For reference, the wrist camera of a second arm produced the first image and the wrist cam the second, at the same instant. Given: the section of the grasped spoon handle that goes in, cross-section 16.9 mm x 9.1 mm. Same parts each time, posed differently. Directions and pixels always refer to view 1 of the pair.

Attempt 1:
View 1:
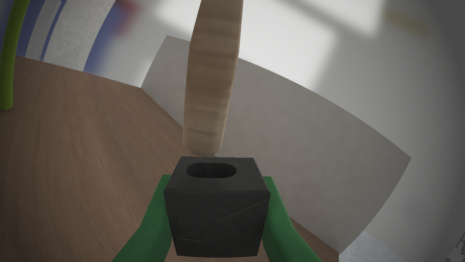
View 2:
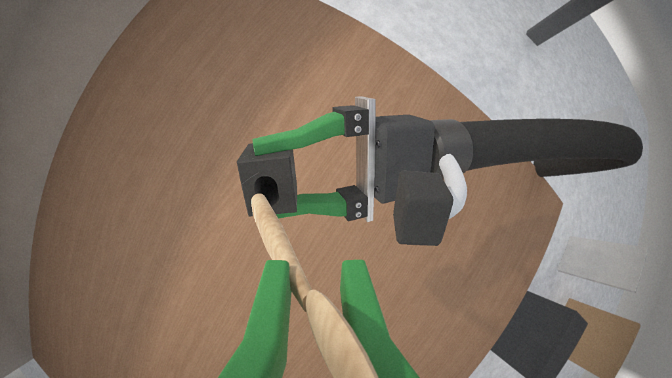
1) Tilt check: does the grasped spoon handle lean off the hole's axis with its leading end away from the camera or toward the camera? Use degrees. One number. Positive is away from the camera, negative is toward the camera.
19
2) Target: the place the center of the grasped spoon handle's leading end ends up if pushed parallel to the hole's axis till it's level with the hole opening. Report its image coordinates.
(201, 164)
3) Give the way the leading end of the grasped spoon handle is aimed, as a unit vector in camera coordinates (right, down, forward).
[-0.17, 0.83, 0.53]

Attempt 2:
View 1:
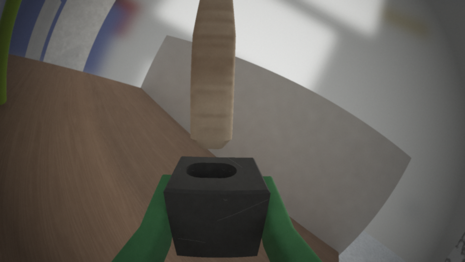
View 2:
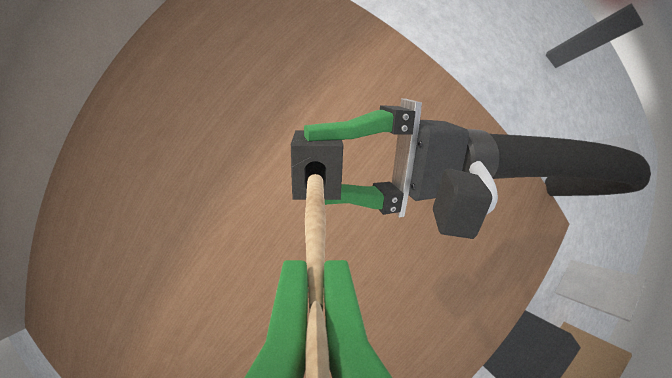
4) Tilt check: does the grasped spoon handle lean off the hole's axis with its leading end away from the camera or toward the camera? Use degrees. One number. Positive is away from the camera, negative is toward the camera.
0
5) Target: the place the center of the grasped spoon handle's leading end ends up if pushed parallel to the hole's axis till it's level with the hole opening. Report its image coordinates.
(211, 169)
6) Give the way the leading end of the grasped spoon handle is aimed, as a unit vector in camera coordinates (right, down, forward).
[-0.04, 0.97, 0.24]

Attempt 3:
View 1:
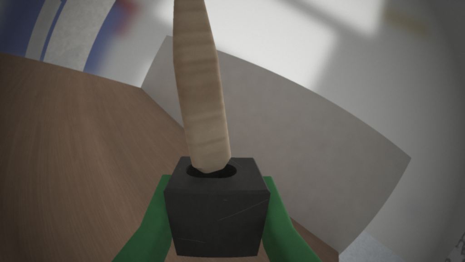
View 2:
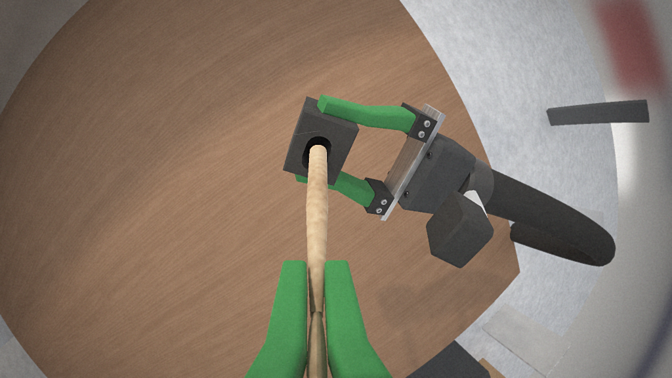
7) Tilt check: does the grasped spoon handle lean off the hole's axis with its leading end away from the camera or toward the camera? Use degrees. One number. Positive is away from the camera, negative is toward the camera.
2
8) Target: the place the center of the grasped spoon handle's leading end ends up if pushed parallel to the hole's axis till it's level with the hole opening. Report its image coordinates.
(213, 170)
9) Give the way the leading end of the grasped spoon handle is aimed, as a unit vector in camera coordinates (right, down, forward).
[0.12, 0.95, 0.30]
